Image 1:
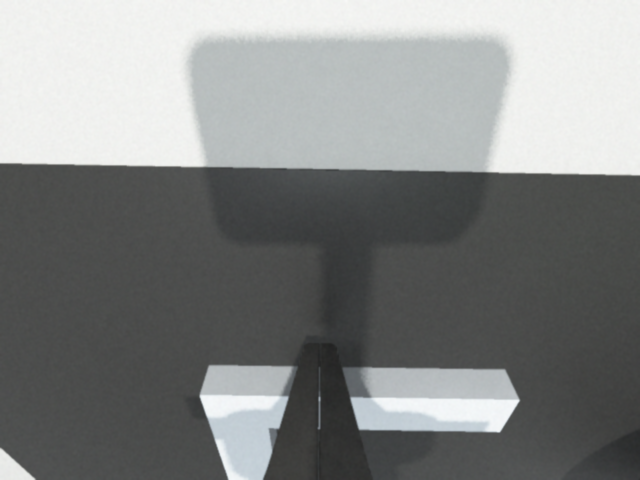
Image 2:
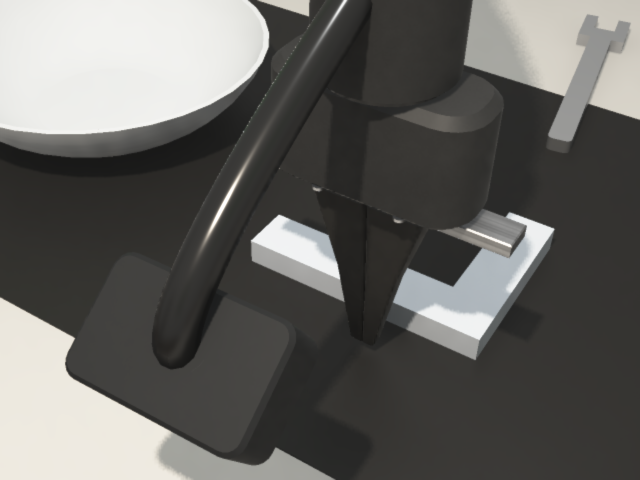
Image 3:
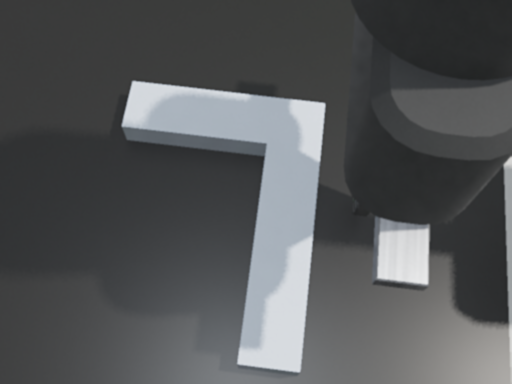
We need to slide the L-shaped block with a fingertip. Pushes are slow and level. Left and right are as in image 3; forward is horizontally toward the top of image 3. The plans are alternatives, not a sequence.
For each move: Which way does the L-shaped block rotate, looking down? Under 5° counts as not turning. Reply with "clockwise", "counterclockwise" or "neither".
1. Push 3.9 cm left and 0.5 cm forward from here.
neither
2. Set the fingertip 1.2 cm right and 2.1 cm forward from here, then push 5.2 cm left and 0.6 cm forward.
counterclockwise
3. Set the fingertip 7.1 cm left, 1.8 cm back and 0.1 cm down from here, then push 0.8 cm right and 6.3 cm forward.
clockwise
